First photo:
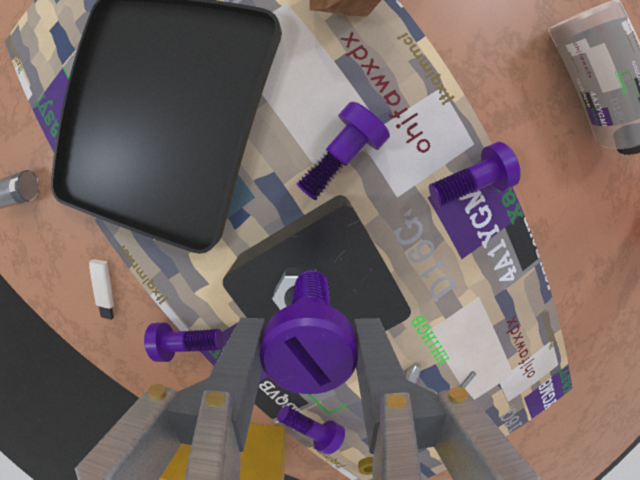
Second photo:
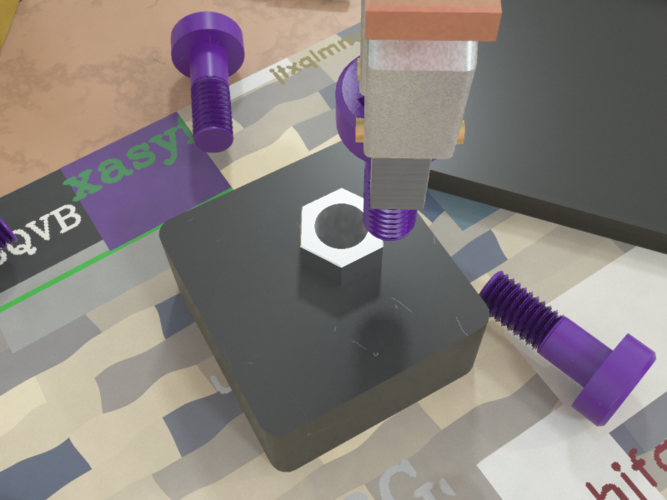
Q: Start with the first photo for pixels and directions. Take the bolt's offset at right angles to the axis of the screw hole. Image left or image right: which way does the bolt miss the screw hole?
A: Image right
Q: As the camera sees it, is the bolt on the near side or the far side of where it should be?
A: the near side
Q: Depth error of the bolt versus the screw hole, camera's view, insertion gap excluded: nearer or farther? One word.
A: nearer
